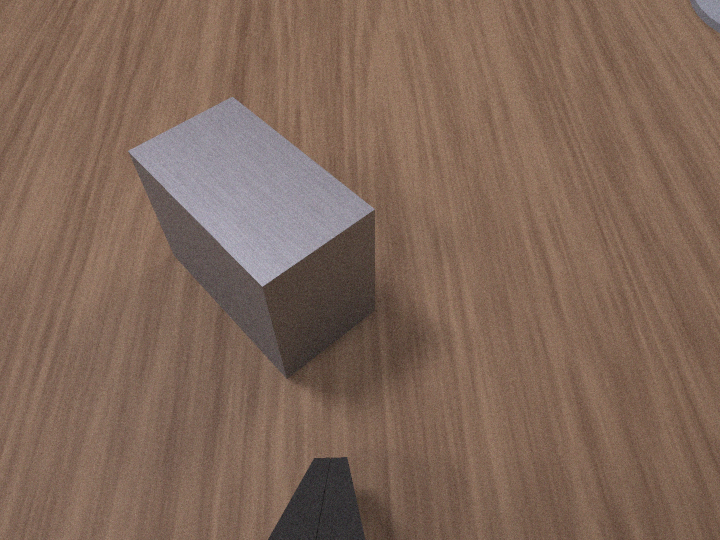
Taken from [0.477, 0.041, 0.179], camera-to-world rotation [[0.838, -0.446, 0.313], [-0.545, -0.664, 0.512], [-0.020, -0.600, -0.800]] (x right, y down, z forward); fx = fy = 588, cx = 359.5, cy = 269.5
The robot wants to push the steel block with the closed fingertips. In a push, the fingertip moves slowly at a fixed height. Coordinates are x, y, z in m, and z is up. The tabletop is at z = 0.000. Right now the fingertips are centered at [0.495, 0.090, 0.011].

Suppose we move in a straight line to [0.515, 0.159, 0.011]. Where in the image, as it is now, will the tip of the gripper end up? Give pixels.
[278, 284]

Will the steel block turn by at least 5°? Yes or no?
No

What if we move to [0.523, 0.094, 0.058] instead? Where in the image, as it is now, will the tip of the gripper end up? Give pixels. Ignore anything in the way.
[411, 343]

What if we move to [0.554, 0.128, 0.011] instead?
[420, 296]
